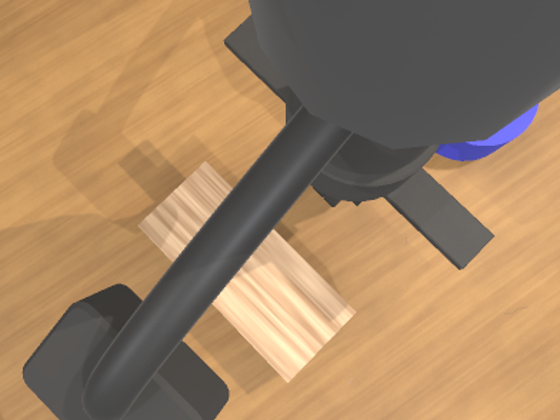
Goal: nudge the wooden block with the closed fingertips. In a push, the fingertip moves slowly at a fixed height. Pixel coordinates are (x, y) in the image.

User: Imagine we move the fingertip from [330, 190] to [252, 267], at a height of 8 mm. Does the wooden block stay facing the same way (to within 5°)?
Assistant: Yes.
